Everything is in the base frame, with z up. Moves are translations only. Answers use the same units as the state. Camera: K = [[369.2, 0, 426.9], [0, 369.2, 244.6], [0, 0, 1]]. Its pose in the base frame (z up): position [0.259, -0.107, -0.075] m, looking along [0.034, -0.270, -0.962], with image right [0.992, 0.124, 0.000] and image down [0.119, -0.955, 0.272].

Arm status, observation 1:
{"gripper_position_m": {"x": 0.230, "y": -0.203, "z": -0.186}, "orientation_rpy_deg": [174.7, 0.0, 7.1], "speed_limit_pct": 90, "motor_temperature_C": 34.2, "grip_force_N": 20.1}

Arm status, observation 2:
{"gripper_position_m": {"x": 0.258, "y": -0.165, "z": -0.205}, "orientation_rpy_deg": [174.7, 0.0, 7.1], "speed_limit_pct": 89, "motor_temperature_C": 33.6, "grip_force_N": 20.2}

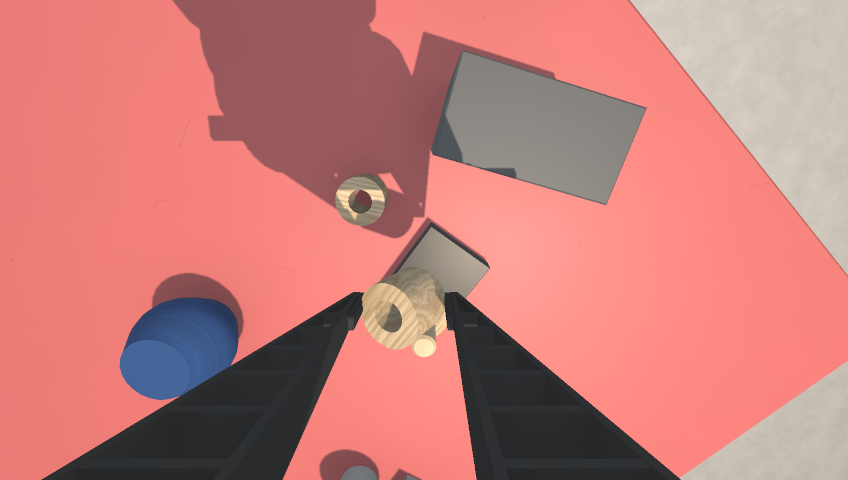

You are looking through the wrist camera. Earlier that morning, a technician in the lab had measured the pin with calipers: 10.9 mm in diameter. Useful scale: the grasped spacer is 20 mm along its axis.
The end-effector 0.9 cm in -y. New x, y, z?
{"x": 0.258, "y": -0.174, "z": -0.205}
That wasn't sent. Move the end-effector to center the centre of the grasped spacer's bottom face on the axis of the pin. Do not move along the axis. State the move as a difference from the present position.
{"x": 0.005, "y": -0.027, "z": 0.000}
